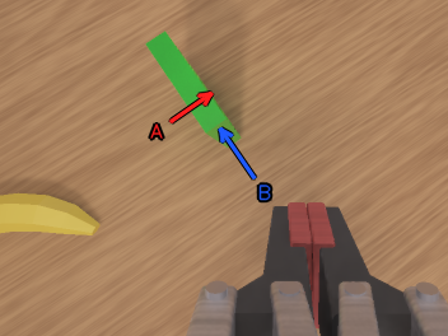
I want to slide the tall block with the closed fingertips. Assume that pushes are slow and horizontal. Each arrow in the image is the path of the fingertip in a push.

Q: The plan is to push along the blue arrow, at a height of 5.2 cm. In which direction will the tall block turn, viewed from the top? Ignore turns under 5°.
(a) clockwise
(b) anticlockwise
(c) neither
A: c
